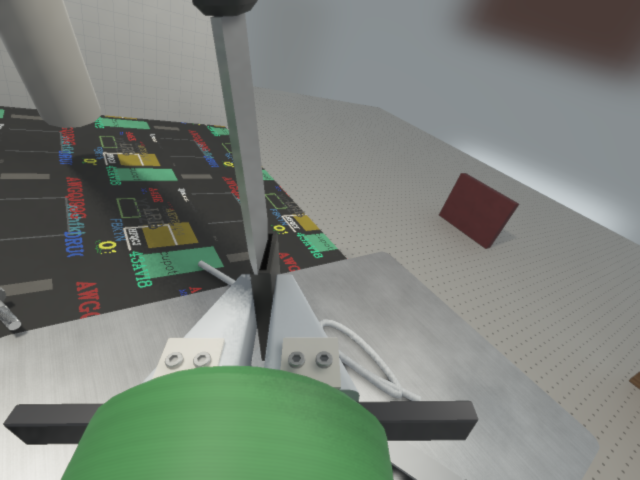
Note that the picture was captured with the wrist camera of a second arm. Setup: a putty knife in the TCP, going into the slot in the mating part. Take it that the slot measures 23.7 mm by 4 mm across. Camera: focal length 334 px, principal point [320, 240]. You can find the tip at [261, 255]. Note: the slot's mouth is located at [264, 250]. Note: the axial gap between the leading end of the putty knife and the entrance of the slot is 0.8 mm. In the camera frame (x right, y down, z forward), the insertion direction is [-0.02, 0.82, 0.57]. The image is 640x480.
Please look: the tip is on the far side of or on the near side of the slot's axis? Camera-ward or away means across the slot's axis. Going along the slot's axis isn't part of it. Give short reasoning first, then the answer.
Tip at [261, 255], slot at [264, 250]
Gap along the axis ≈ 0.8 mm
Pushed straight in, it lands at [261, 257]
Its miss has a component of 6.3 px to the near side
Scale that way ≈ 1.59 px/mm
Offset = 6.3 / 1.59 = 4.0 mm
Answer: Near side
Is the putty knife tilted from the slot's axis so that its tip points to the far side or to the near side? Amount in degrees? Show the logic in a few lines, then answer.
Tip at [261, 255]
50 mm back along its center line: [243, 118]
If it were straight, that would be at [246, 115]
The difference has a component of 2.8 px to the near side
At about 0.95 px/mm, that's 2.8 / 0.95 = 2.9 mm
Its back end leans asin(2.9 / 50) = 3° that way, so its tip points to the far side
Answer: 3° to the far side
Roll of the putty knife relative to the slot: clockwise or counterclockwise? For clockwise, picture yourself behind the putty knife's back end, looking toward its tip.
Clockwise
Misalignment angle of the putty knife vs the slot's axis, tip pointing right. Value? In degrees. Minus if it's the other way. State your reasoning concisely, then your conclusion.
Tip at [261, 255]
50 mm back along its center line: [243, 118]
If it were straight, that would be at [246, 115]
The difference has a component of 3.7 px left
At about 3.64 px/mm, that's 3.7 / 3.64 = 1.0 mm
Its back end leans asin(1.0 / 50) = 1° that way, so its tip points right
Answer: +1
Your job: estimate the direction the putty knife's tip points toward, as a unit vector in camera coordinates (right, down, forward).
[-0.01, 0.78, 0.62]
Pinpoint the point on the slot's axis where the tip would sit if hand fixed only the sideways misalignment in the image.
[264, 248]
